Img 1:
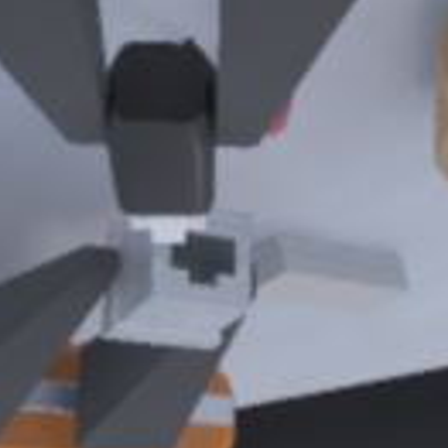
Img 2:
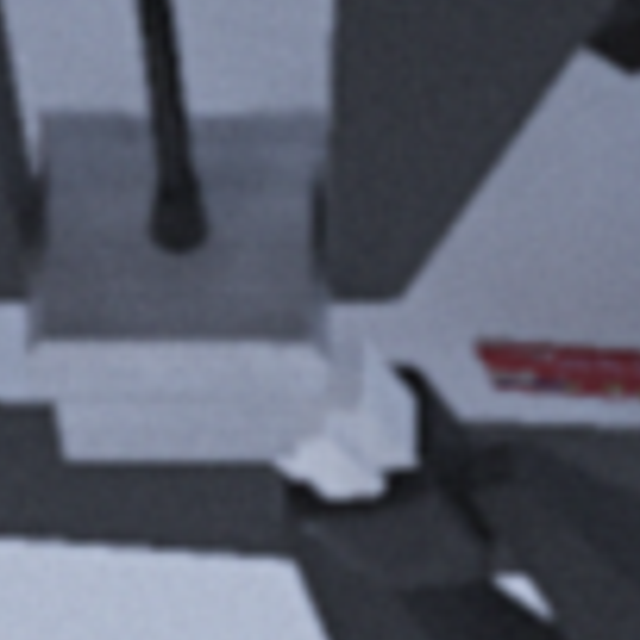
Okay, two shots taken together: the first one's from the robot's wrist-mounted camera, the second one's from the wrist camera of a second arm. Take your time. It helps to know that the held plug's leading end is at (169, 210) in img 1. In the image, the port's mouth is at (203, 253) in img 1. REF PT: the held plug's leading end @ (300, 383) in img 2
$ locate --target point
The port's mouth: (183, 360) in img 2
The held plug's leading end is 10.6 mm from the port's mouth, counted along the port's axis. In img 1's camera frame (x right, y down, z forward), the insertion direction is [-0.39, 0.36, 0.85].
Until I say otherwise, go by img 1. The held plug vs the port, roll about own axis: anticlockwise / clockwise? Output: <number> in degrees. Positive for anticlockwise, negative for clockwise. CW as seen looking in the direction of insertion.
-1
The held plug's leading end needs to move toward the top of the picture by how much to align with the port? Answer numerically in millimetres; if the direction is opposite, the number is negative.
-2.6
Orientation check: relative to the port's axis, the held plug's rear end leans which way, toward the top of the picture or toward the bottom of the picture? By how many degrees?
up, 1°
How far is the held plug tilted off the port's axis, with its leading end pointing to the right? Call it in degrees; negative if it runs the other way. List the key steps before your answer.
Leading end at (169, 210)
30 mm back along its center line: (163, 128)
If it were straight, that would be at (242, 140)
The difference has a component of 74.8 px to the left
At about 6.88 px/mm, that's 74.8 / 6.88 = 10.9 mm
Its rear end leans asin(10.9 / 30) = 21° that way, so its leading end points to the right
Answer: 21
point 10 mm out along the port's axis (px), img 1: (225, 235)
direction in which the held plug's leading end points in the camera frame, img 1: [-0.03, 0.41, 0.91]
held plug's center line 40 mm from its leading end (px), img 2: (429, 518)
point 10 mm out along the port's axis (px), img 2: (184, 407)
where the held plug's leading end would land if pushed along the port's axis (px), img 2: (305, 333)
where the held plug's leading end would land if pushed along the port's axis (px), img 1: (148, 231)
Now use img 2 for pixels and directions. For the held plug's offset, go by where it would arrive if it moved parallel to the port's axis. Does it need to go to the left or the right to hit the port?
left
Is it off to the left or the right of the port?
right
